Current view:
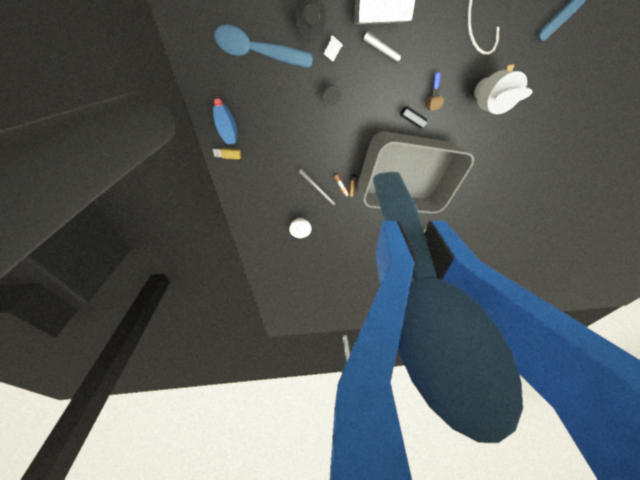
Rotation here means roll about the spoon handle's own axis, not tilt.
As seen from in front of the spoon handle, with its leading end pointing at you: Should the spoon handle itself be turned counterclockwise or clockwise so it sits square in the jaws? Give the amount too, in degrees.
10 degrees counterclockwise
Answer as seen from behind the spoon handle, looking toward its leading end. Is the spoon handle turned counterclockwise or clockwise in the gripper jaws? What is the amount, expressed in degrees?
10 degrees counterclockwise
